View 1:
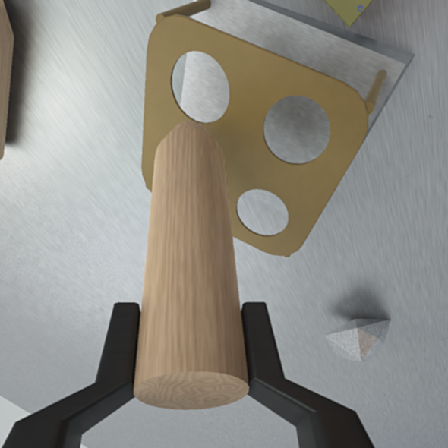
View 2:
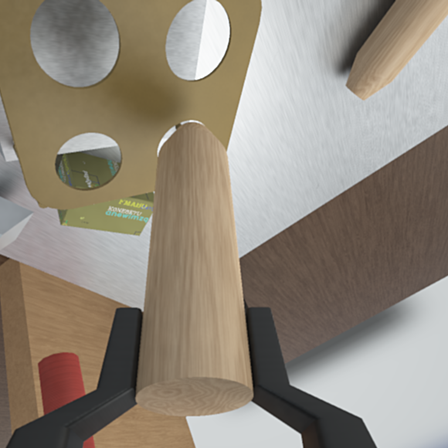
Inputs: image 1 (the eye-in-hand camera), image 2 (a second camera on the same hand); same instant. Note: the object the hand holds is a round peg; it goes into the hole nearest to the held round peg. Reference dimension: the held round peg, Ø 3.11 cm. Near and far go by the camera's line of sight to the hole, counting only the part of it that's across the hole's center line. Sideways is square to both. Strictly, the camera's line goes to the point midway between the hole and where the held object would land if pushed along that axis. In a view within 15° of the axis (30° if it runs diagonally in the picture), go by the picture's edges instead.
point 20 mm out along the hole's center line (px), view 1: (178, 104)
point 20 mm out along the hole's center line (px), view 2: (202, 171)
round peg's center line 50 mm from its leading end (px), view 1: (190, 209)

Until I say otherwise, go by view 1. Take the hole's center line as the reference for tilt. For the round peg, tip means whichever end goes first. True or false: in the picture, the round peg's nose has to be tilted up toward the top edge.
False
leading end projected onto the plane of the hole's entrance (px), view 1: (203, 126)
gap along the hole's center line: 15 mm
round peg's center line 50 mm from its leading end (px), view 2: (193, 211)
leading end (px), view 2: (193, 139)

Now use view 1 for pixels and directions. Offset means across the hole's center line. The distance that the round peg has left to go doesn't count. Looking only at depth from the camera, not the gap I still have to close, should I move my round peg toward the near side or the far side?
Toward the near side.

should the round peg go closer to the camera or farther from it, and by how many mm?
closer to the camera, 9 mm

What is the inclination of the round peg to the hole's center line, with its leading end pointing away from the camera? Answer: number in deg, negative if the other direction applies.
+17.8

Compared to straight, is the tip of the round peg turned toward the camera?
No
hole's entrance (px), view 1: (199, 89)
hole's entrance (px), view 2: (184, 148)
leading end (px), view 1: (189, 138)

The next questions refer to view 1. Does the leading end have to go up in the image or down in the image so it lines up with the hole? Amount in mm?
up, 14 mm

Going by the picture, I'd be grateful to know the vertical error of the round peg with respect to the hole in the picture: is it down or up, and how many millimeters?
Down, 14 mm
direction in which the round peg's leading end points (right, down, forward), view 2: [-0.05, -0.81, 0.59]
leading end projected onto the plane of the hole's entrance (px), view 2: (178, 121)

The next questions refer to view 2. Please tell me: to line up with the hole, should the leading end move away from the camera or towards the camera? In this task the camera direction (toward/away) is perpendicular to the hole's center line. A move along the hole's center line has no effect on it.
away
